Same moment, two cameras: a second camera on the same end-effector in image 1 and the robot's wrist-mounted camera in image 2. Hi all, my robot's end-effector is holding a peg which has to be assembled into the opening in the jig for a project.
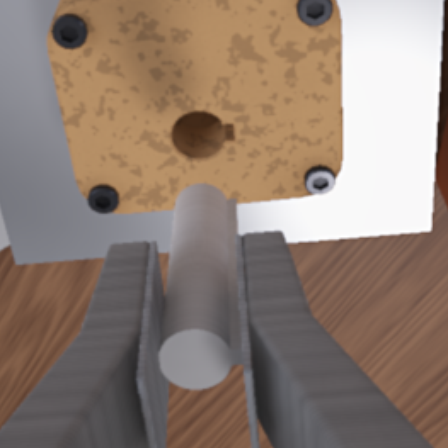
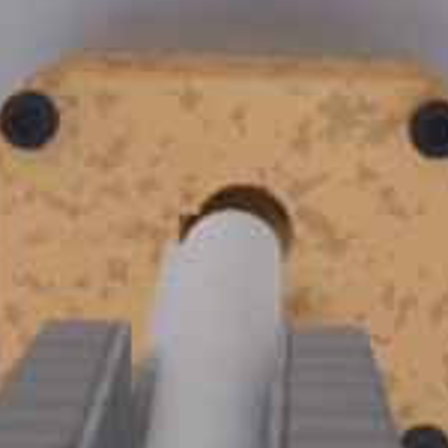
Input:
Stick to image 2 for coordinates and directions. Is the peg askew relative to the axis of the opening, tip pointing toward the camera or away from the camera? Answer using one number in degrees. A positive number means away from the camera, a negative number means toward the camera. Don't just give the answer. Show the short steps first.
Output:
If it were straight, the peg would be seen about 17° from end-on
It's seen about 25° from end-on
Its back end leans 25 - 17 = 8° away from the camera, so its tip points toward the camera
So: -8

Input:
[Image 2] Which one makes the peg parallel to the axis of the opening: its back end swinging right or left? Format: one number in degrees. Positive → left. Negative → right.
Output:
2

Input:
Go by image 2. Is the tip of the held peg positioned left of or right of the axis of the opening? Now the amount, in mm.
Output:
left, 0.7 mm
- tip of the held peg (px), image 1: [201, 207]
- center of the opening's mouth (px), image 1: [198, 136]
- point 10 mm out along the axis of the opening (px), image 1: [199, 161]
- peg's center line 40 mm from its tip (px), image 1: [196, 331]
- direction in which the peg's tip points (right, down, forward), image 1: [0.02, -0.40, 0.92]
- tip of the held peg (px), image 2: [231, 256]
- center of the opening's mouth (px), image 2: [242, 233]
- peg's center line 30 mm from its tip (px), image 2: [213, 410]
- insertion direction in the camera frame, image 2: [0.02, -0.18, 0.98]
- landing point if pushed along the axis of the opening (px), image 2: [242, 205]
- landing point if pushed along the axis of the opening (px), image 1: [201, 150]
